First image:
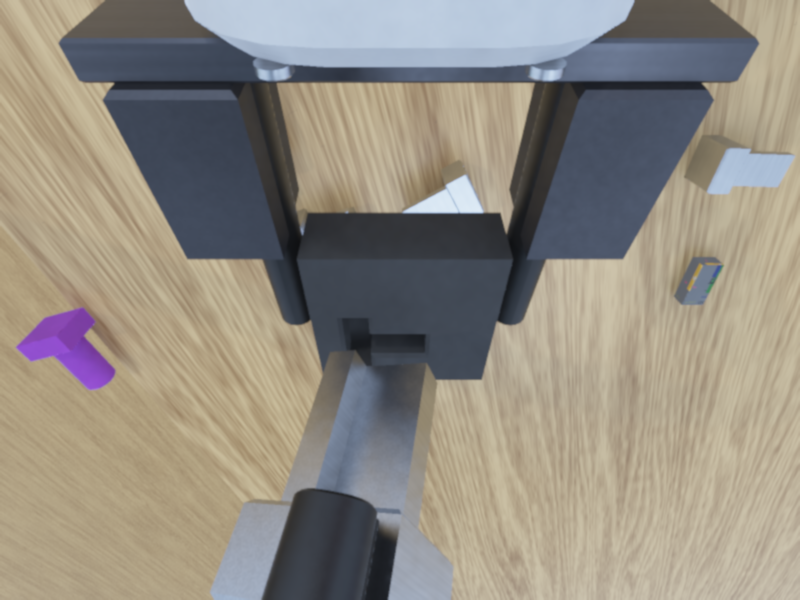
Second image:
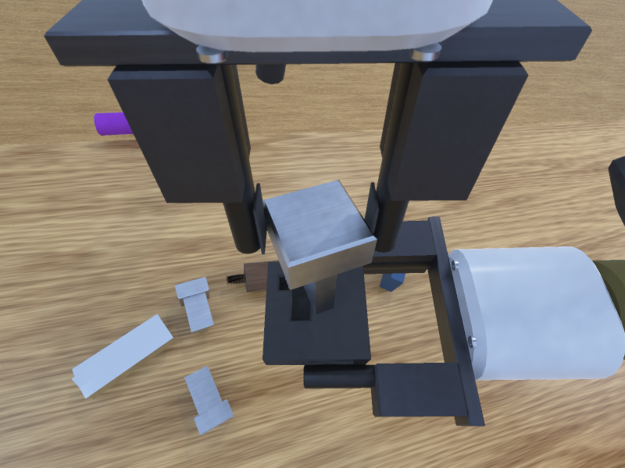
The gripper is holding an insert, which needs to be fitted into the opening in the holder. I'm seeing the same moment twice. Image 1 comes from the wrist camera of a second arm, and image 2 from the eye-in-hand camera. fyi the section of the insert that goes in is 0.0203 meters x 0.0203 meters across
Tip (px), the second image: (315, 290)
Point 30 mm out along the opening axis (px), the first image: (382, 461)
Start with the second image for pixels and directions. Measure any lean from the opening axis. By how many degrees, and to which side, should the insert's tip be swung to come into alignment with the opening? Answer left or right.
1.8 degrees, left
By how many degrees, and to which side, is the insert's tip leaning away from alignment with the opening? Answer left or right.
1.8 degrees, right
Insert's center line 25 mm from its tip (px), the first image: (364, 488)
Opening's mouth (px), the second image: (300, 297)
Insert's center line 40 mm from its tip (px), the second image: (316, 231)
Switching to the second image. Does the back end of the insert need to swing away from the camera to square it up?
No
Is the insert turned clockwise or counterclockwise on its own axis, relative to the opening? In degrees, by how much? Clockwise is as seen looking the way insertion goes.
Counterclockwise, 20.4°
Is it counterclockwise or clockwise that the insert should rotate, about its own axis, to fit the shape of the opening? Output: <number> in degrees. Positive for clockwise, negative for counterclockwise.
+20.4
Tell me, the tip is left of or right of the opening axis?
Right
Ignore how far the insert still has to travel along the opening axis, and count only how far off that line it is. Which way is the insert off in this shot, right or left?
It's off to the right.
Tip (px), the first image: (389, 375)
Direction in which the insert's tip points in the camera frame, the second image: [0.01, 0.62, 0.78]
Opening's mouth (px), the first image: (385, 346)
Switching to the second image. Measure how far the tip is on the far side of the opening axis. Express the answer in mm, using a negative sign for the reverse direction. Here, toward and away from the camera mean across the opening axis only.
-1.0
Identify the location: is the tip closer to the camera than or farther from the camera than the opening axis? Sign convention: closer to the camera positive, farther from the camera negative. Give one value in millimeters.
+1.0
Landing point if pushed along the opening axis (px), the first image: (390, 330)
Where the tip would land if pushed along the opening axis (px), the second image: (314, 300)
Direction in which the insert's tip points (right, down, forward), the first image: [0.17, -0.74, 0.65]
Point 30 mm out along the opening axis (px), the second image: (300, 272)
